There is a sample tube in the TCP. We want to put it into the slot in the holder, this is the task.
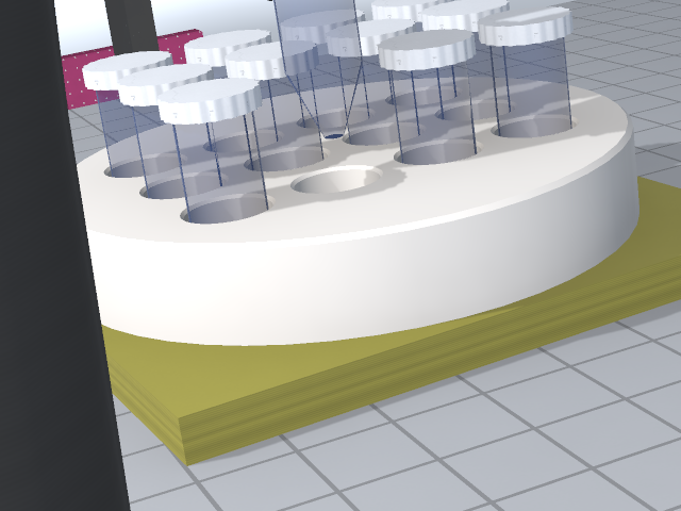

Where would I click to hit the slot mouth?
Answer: (336, 179)

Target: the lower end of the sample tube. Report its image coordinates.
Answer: (334, 136)

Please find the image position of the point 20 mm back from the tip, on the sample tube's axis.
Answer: (324, 72)

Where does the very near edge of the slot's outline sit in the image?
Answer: (338, 190)

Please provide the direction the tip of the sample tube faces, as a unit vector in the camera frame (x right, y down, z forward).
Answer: [0.14, 0.95, 0.29]

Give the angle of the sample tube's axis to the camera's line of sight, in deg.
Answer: 77

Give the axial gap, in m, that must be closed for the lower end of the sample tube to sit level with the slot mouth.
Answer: 0.0127 m

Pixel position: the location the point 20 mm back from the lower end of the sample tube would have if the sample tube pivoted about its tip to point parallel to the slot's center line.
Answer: (325, 73)

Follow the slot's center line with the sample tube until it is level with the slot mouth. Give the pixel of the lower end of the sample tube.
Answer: (339, 175)

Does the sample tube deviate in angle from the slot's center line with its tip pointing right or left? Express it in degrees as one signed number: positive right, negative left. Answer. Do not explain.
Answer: 0

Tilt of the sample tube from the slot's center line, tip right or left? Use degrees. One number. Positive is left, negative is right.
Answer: 0

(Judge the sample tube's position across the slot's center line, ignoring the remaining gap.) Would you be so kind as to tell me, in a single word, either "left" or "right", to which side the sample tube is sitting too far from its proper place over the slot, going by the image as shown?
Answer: right

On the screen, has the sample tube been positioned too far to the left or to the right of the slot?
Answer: It has been positioned too far to the right.
